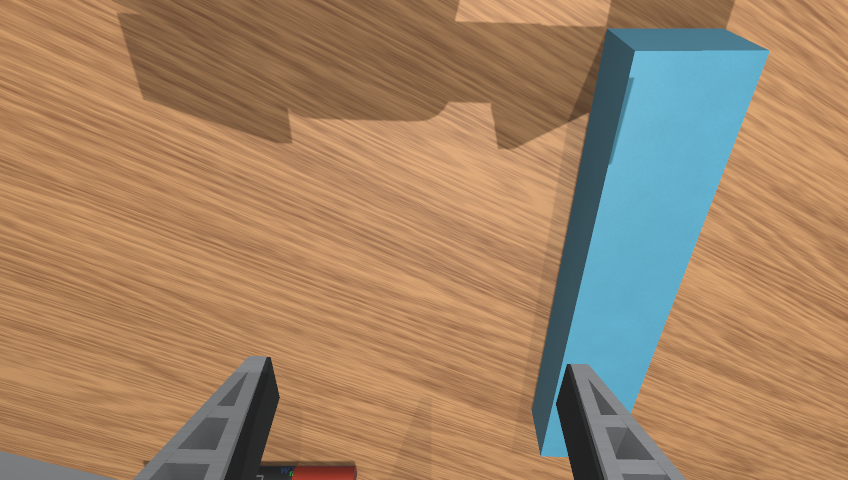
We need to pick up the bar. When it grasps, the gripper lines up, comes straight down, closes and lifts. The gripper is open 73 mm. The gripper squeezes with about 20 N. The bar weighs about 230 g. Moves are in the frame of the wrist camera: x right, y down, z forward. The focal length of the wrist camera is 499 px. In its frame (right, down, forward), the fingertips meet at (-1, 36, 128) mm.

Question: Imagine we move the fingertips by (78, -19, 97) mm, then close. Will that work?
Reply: Yes

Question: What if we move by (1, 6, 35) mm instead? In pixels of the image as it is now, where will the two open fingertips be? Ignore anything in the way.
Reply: (311, 365) and (534, 370)

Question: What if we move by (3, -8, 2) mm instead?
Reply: (290, 344) and (572, 351)
